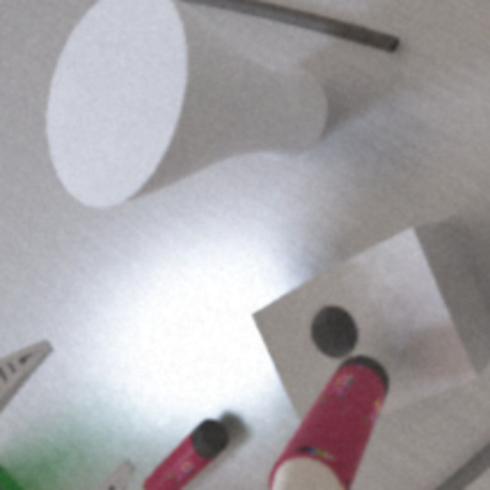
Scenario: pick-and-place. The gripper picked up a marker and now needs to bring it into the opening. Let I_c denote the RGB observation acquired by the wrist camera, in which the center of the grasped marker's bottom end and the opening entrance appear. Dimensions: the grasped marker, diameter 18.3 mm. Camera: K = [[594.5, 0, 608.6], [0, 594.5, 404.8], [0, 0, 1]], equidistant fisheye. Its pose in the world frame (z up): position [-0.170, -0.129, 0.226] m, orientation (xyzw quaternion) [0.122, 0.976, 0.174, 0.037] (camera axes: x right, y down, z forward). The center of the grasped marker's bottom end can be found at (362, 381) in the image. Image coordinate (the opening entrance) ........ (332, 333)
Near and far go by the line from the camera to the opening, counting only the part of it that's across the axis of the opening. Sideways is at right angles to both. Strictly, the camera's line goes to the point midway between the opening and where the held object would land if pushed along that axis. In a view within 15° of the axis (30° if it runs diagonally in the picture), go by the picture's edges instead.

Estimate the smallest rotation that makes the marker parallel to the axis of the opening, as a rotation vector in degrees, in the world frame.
[5, 12, 0]
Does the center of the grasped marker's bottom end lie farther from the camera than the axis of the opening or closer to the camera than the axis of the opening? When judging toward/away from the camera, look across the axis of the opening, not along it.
Closer
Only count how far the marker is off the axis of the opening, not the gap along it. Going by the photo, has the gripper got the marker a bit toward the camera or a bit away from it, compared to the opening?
A bit toward the camera, 9.5 mm.
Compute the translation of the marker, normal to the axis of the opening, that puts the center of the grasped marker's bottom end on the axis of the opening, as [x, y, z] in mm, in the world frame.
[13.7, -16.4, 0.0]
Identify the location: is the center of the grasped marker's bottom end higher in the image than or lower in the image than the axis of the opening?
Lower
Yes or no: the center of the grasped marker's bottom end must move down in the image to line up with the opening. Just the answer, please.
No
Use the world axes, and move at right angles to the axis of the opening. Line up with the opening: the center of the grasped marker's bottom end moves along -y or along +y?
-y
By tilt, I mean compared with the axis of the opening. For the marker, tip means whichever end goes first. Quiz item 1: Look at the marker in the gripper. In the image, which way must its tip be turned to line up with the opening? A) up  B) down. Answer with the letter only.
B
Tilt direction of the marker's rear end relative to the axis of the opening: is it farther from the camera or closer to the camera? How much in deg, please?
10.6° closer
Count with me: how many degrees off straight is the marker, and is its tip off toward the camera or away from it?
10.6 degrees, away from the camera.
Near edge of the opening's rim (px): (352, 320)
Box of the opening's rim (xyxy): [309, 306, 356, 359]
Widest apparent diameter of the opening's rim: 54 px
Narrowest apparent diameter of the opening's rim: 45 px
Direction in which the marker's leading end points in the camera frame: [-0.20, -0.38, 0.91]
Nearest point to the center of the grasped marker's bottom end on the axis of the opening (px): (311, 345)
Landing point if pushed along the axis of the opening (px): (380, 367)
